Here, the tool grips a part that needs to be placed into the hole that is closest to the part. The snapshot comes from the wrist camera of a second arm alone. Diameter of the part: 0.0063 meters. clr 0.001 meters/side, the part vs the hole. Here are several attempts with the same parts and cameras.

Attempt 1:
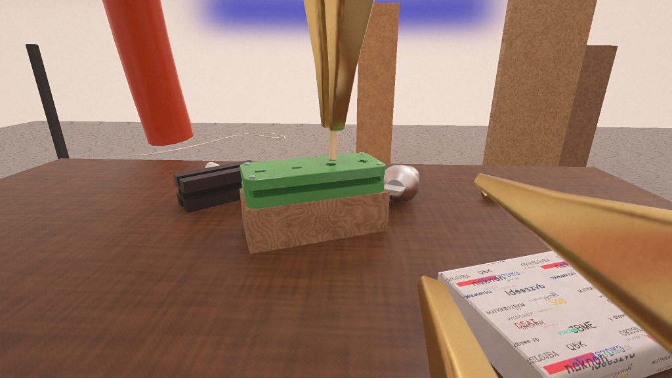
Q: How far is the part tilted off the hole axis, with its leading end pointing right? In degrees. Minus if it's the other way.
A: -2
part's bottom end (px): x=332, y=160

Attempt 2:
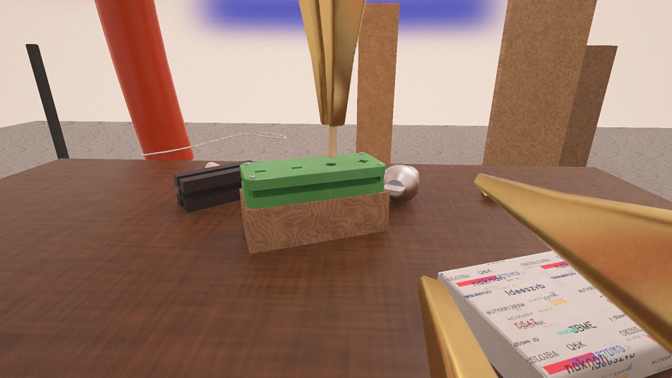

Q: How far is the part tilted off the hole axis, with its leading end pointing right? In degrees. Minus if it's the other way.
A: -1
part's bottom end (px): x=332, y=157

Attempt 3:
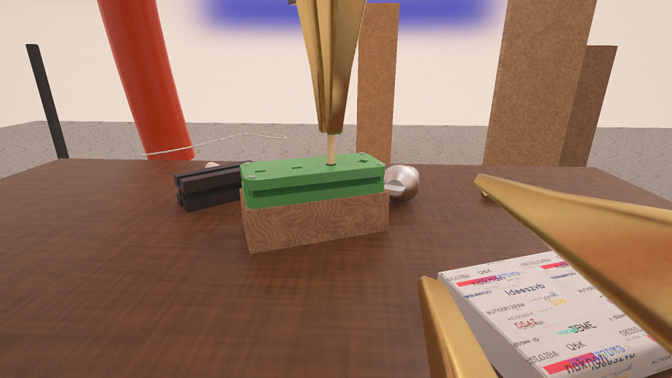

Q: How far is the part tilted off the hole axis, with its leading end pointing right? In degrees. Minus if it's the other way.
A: 0
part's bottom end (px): x=330, y=164
